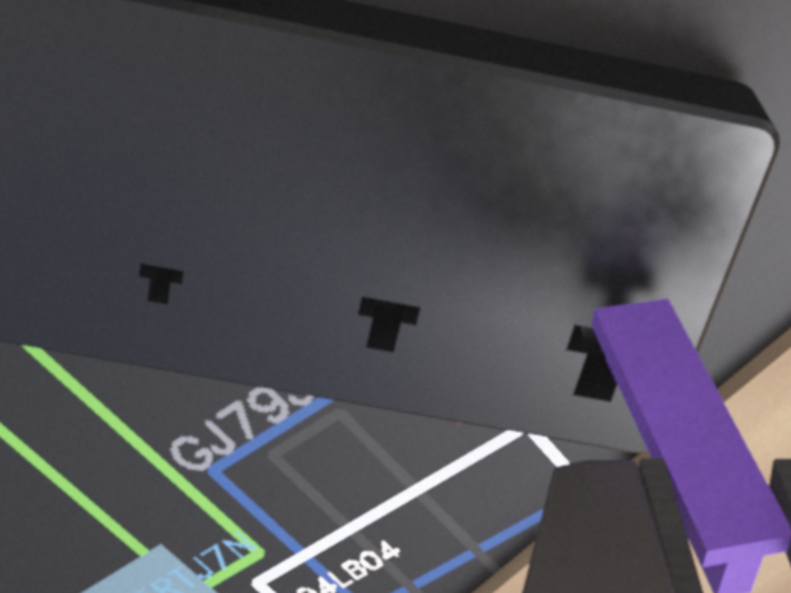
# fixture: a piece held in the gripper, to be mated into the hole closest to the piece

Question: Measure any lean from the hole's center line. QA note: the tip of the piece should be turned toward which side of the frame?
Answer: Right

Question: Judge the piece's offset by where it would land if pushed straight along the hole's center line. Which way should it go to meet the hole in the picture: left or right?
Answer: Left

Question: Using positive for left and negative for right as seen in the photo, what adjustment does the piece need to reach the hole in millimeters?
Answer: +3.1 mm

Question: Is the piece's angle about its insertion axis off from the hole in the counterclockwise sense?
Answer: Yes.

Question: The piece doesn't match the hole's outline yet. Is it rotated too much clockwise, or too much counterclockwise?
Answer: It's rotated too much counterclockwise.

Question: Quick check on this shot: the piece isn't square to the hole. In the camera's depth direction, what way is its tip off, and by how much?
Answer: Toward the camera, 15°

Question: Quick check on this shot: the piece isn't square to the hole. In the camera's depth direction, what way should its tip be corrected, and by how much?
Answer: Away from the camera, 15°

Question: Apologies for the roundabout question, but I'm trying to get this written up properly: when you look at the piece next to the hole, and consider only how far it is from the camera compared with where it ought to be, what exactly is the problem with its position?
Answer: It's too close to the camera

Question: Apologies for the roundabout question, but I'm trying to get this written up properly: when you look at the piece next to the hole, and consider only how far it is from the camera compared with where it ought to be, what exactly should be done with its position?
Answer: Move it farther from the camera
